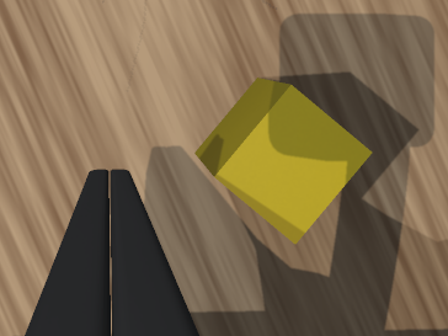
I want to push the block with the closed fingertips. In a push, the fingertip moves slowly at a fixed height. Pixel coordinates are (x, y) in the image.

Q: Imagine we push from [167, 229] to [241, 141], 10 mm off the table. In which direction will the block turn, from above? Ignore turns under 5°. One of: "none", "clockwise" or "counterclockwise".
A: clockwise
